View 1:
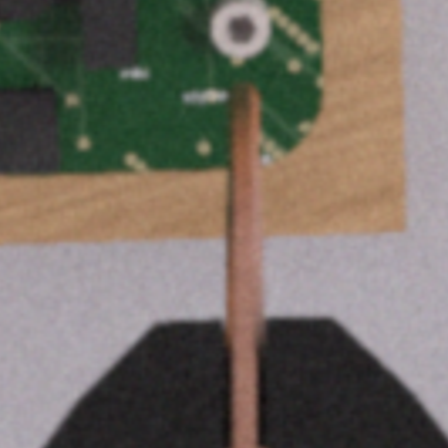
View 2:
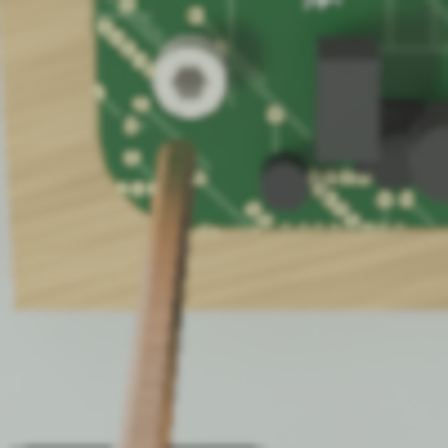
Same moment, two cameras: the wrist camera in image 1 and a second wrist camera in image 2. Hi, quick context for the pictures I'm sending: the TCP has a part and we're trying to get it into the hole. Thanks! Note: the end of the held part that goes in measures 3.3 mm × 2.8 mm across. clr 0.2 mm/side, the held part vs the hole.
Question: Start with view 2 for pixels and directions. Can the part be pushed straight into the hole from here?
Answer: Yes. It's lined up and straight, so push it straight in.
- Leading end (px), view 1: (242, 94)
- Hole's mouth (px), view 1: (240, 29)
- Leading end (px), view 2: (179, 153)
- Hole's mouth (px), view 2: (189, 82)
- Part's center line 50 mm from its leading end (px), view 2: (150, 400)
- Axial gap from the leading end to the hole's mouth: 21.7 mm
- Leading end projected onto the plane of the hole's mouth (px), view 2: (187, 81)
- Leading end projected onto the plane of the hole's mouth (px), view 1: (242, 30)
